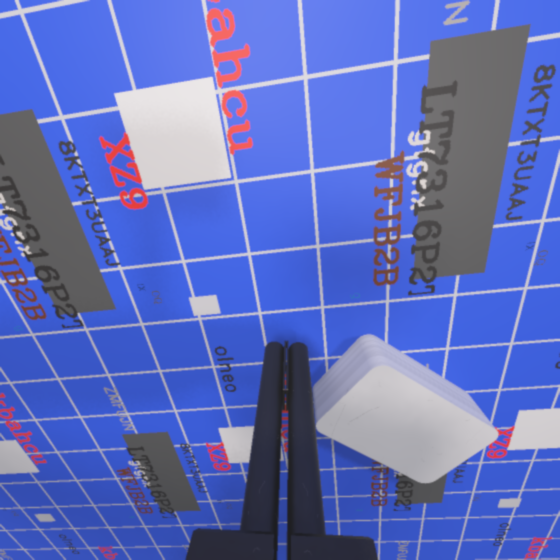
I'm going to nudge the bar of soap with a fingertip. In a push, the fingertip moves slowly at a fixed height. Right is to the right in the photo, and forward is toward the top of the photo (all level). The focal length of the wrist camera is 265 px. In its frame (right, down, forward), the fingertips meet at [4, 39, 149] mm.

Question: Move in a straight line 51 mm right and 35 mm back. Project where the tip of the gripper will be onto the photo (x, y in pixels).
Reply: [369, 398]

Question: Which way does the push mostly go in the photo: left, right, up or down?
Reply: right

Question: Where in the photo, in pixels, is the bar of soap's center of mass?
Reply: [397, 411]

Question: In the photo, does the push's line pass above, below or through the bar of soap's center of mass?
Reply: Through it

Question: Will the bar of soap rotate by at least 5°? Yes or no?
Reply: No
